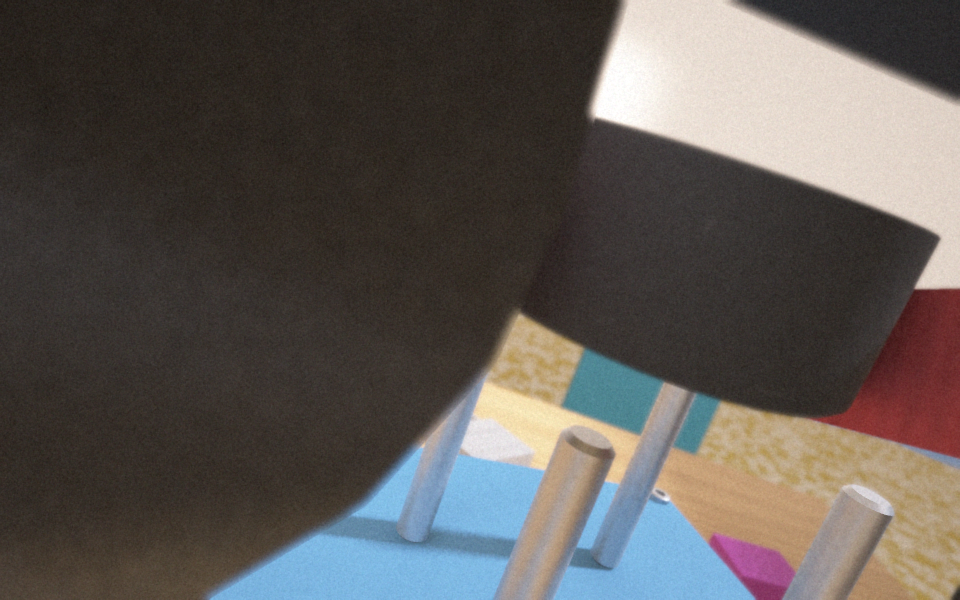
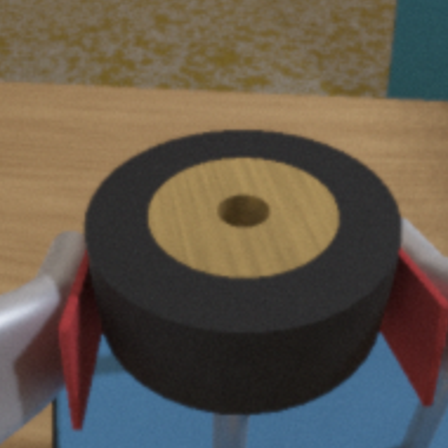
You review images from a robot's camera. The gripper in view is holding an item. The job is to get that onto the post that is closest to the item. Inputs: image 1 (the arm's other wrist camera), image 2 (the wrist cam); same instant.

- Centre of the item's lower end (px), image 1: x=642, y=319
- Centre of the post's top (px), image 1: x=591, y=436
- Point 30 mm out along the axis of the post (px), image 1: x=691, y=196
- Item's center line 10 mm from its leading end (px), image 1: x=676, y=238
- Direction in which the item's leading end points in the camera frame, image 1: [-0.31, 0.91, 0.26]
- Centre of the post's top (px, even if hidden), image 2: x=234, y=366
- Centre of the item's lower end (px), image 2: x=241, y=300
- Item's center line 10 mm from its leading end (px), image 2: x=242, y=254
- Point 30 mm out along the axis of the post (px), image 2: x=240, y=232
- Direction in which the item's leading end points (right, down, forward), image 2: [0.05, 0.89, 0.45]
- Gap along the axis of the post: 0.0153 m
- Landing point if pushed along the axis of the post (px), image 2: x=237, y=361
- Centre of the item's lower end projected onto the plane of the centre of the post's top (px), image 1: x=594, y=433
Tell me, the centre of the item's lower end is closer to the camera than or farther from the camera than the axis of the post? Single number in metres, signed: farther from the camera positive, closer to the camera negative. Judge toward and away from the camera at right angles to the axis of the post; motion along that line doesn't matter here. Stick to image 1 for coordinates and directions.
0.0013
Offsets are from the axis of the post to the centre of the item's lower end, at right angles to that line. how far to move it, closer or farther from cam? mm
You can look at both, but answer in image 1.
closer, 1.3 mm
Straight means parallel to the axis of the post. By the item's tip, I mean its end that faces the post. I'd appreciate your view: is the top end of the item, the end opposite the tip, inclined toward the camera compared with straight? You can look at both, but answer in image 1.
Yes
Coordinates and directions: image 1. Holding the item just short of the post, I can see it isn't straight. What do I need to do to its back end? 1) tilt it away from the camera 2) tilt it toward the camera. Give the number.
1
